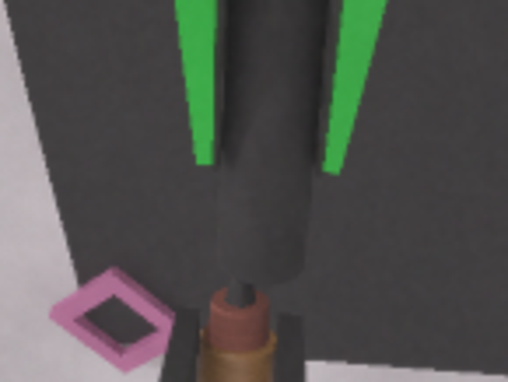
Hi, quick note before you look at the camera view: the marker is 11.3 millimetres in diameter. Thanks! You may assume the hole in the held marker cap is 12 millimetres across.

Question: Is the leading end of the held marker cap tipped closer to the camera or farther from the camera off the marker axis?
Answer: farther
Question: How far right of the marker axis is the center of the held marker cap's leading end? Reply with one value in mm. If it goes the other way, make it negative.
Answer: 3.1
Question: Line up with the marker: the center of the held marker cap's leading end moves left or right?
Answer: left
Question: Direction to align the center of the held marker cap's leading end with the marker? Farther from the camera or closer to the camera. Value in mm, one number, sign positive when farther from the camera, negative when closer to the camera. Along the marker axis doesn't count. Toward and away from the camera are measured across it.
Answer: 8.1
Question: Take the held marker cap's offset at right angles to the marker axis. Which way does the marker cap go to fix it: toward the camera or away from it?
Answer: Away from the camera, 8.1 mm.
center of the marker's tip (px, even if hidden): [241, 275]
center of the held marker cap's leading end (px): [260, 262]
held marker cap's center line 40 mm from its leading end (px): [276, 27]
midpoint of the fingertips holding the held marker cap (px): [269, 142]
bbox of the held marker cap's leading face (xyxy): [216, 240, 304, 286]
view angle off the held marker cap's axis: 59 deg
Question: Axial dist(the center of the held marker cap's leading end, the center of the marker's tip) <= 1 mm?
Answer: no
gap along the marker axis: 6.6 mm
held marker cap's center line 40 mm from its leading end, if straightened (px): [276, 21]
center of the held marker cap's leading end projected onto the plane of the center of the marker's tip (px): [258, 298]
